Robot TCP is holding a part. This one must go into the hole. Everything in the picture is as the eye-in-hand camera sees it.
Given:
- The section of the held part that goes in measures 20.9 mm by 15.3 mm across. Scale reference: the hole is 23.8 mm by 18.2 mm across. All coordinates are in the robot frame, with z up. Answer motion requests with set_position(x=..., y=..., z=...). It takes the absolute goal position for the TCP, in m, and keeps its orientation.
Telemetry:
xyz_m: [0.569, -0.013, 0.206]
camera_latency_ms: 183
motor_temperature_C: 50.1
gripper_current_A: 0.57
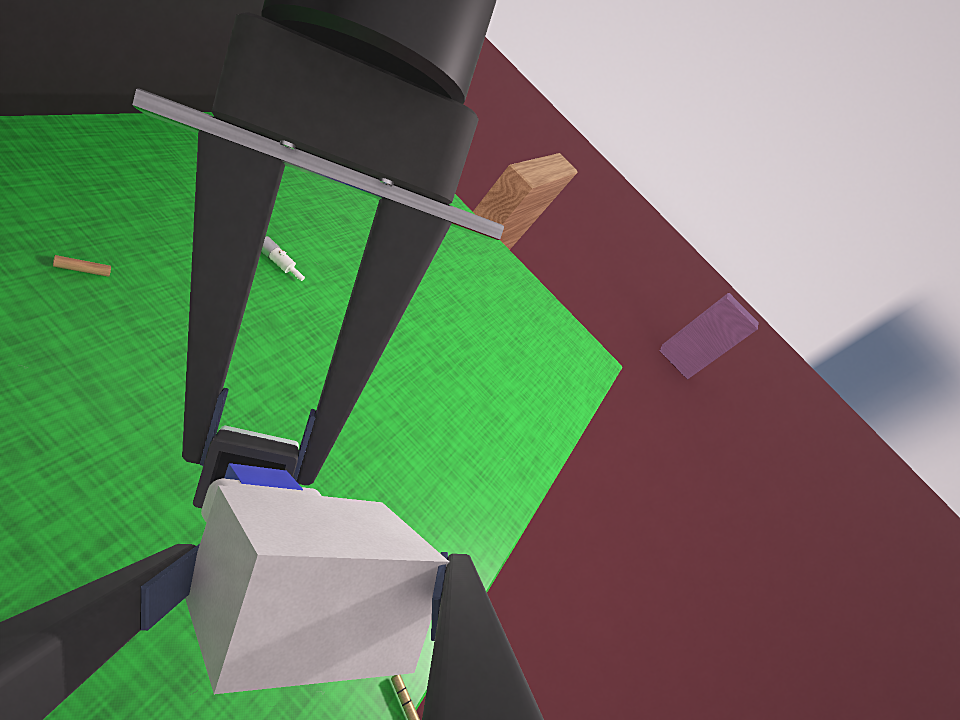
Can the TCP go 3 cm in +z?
set_position(x=0.569, y=-0.013, z=0.236)
